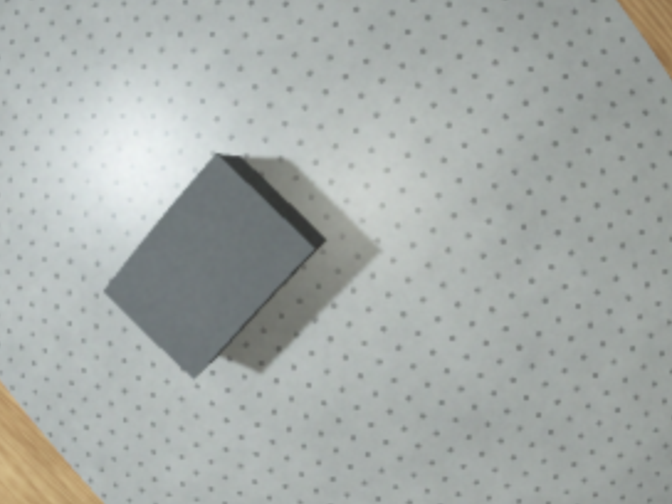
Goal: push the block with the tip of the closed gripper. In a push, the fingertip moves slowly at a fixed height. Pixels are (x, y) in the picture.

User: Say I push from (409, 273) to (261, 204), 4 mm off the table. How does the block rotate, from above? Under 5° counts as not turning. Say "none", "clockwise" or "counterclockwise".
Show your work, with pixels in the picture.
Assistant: In the picture, it goes mostly left.
The center of mass is at (215, 263). Projected to the push's height, it's at (225, 259).
The push's line passes above the center of mass.
Pushing left, above the center of mass, turns it counterclockwise.
Answer: counterclockwise
